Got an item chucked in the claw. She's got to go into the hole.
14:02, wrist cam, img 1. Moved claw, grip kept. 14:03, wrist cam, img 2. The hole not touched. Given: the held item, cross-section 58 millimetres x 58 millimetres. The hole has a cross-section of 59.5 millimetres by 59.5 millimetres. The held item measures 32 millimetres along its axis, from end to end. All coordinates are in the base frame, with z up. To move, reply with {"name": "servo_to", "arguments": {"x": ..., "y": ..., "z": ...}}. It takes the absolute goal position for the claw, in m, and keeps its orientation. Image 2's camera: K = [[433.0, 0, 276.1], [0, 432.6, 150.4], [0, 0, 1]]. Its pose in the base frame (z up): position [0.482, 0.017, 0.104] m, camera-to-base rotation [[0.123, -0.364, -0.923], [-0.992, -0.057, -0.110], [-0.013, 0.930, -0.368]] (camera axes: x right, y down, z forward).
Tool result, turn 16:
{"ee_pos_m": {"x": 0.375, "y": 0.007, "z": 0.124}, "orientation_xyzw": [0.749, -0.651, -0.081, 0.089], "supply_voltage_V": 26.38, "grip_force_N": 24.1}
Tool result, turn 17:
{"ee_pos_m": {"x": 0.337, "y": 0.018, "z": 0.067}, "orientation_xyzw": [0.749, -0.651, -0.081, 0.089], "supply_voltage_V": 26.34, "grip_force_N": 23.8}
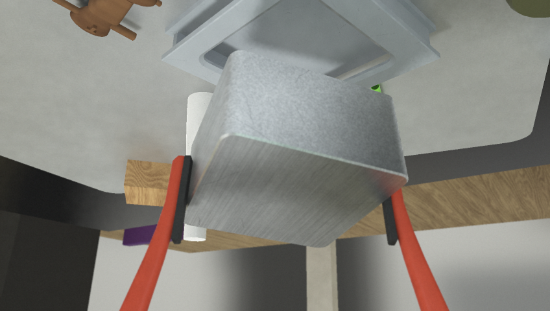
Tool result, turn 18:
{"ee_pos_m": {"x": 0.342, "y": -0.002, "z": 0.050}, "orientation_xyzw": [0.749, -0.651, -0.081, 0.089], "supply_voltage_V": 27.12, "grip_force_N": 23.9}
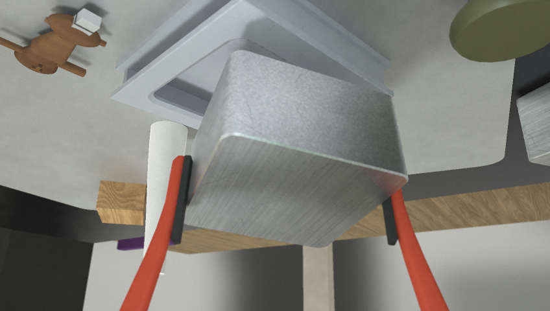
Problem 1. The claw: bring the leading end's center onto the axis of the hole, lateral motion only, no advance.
{"name": "servo_to", "arguments": {"x": 0.324, "y": 0.011, "z": 0.050}}
